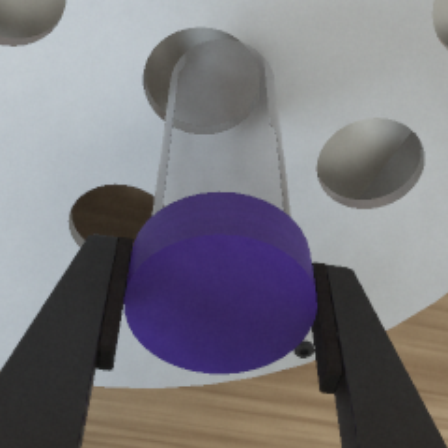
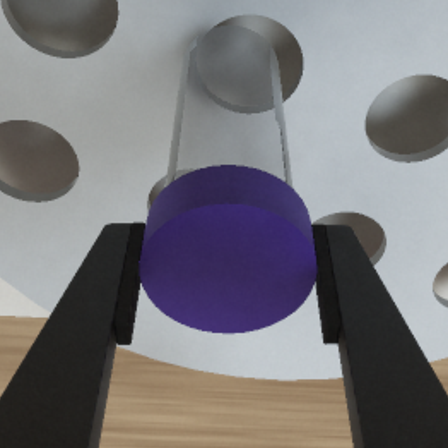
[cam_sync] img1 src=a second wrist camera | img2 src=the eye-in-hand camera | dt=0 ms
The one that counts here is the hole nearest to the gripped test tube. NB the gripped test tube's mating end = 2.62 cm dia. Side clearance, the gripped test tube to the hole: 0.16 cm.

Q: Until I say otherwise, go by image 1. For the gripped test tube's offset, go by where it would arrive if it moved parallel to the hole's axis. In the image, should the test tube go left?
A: Yes
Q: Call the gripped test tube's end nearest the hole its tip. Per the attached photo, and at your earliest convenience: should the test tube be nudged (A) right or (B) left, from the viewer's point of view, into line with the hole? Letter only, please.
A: B
